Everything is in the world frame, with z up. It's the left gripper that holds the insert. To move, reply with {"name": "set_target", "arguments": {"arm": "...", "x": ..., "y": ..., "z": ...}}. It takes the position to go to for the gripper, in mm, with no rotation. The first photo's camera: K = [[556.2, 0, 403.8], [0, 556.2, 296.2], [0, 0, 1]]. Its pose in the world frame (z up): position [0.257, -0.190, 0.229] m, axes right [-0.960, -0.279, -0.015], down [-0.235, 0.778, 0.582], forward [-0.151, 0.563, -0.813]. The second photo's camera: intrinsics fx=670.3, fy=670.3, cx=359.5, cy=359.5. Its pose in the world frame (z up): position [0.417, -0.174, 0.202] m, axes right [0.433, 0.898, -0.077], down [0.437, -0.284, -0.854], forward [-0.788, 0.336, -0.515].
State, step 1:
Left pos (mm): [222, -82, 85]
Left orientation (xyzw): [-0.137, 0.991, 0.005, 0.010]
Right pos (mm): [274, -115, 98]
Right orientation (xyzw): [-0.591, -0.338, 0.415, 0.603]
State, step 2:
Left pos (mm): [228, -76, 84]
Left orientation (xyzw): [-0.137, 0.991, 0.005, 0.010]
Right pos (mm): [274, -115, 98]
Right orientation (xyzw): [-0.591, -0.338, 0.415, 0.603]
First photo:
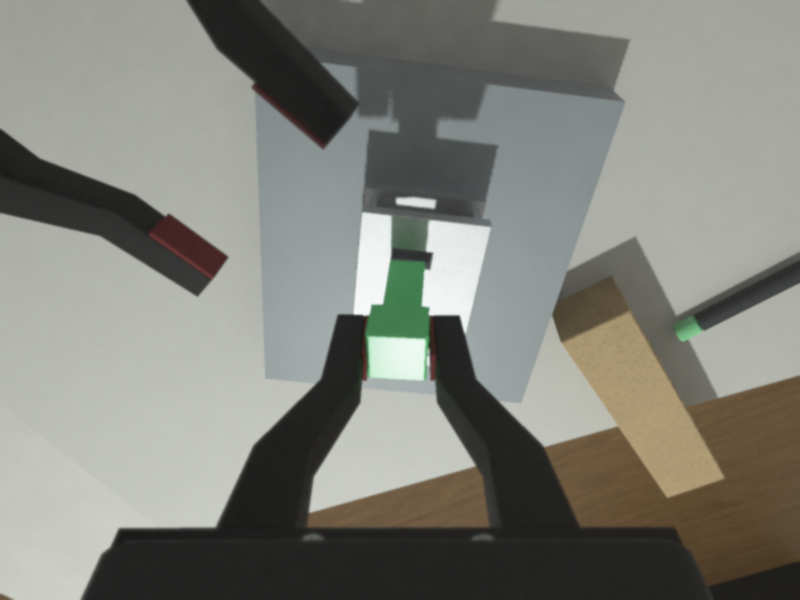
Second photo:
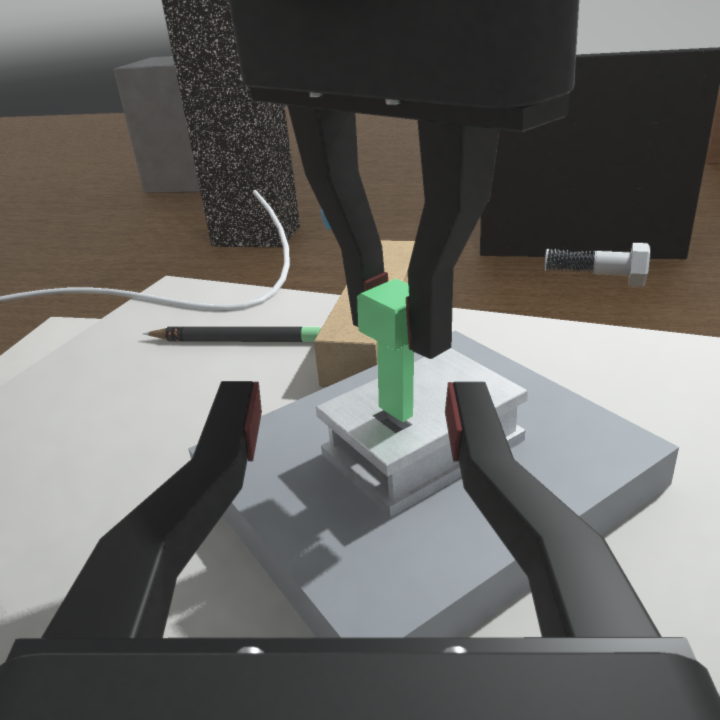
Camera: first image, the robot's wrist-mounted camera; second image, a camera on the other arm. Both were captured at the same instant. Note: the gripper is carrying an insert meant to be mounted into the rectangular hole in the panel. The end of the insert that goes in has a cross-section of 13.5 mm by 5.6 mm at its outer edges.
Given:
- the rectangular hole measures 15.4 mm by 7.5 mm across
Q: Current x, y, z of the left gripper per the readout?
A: [228, -76, 84]
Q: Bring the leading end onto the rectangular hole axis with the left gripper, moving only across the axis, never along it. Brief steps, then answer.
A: Now at [228, -76, 84]
Move by [-1, -2, 0]
x: 228 - 1 = 227
y: -76 - 2 = -78
z: 84 + 0 = 84
So: {"name": "set_target", "arguments": {"arm": "left", "x": 227, "y": -78, "z": 84}}
